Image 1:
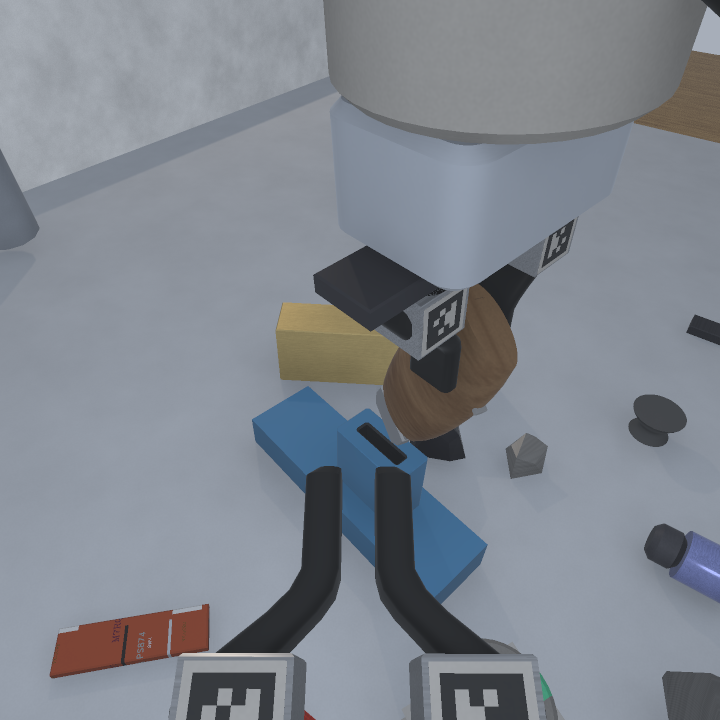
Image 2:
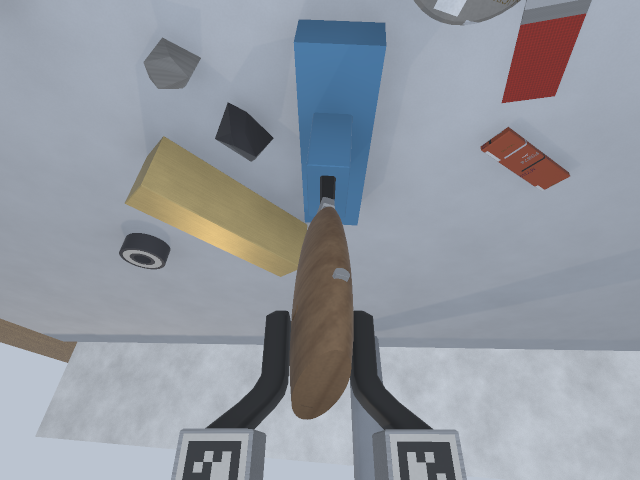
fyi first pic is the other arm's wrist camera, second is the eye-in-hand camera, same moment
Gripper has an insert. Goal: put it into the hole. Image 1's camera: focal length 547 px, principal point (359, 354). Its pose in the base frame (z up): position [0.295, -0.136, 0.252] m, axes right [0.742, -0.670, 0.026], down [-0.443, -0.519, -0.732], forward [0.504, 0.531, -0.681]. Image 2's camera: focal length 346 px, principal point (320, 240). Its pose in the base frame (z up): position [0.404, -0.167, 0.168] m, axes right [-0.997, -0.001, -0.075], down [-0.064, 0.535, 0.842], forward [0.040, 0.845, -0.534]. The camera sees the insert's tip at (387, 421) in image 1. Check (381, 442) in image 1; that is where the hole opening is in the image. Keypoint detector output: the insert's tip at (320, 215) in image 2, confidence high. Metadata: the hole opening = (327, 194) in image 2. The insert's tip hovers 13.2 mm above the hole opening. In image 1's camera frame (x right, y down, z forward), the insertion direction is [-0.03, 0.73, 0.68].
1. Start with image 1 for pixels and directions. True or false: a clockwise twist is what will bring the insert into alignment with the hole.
False
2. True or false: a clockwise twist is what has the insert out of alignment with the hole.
True
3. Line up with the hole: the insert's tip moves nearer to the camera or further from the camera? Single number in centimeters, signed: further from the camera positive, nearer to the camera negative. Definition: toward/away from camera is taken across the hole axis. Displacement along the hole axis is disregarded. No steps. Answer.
-0.18
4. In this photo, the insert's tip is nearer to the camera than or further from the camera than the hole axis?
further
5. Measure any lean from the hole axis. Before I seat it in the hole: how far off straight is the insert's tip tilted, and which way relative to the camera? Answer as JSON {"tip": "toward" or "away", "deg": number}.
{"tip": "away", "deg": 21}
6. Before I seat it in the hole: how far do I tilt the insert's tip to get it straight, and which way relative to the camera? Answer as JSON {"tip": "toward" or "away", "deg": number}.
{"tip": "toward", "deg": 21}
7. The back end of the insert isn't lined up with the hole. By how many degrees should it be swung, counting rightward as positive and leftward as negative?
-16°
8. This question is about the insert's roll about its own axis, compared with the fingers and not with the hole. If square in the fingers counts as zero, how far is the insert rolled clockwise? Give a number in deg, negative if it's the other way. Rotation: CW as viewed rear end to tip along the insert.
18
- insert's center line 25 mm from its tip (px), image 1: (407, 402)
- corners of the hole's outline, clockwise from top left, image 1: (357, 429), (367, 423), (405, 456), (396, 463)
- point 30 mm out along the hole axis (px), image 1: (385, 397)
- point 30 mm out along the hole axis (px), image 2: (323, 245)
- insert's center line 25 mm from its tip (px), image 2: (320, 242)
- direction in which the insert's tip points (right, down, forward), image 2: [0.00, -0.53, 0.85]
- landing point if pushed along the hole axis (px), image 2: (322, 193)
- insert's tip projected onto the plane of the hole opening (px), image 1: (385, 440)
